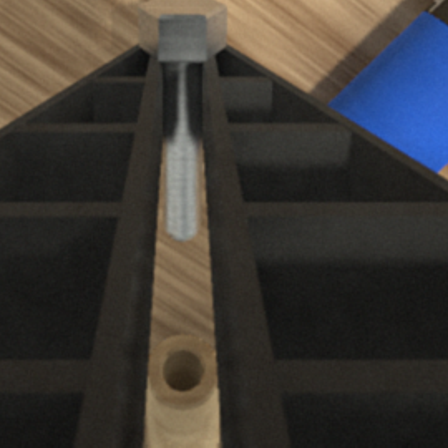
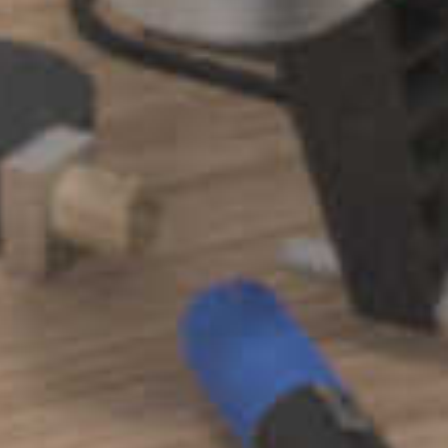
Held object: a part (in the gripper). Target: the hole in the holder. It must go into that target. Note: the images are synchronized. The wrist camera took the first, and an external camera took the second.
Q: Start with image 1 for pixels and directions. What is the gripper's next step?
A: It's lined up and straight, so push it straight in.
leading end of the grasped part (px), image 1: (182, 236)
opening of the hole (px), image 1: (182, 367)
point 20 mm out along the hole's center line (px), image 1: (182, 269)
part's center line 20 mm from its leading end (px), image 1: (182, 125)
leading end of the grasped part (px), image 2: (277, 252)
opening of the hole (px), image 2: (143, 219)
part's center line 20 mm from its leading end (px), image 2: (382, 279)
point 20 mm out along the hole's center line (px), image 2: (245, 244)
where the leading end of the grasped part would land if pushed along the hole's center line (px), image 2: (144, 220)
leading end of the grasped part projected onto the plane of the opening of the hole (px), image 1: (182, 367)
